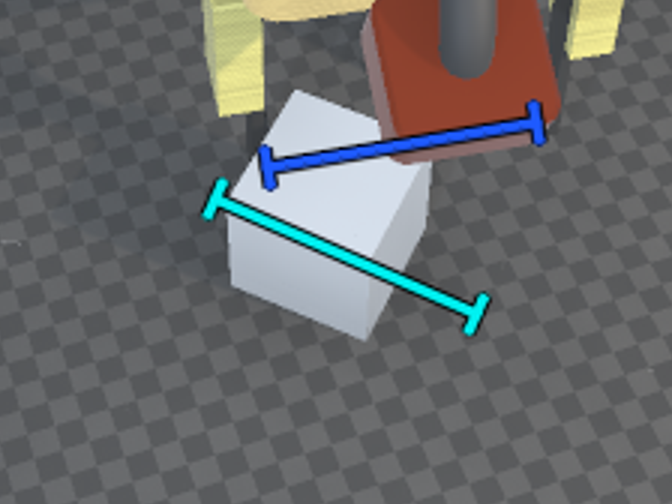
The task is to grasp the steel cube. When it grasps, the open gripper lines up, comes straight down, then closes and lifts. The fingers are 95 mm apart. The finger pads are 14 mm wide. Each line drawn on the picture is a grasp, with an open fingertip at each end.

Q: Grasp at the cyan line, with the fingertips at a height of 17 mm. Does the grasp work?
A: Yes.
